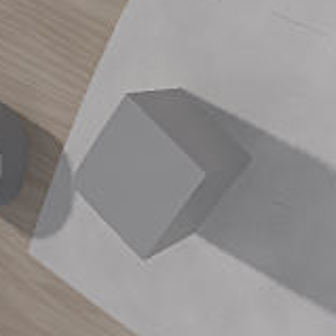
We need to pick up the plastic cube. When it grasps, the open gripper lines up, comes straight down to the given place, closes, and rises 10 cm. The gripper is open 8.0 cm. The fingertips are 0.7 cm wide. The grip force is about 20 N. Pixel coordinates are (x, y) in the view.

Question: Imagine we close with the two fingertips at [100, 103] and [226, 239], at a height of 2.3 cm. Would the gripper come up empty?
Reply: No.
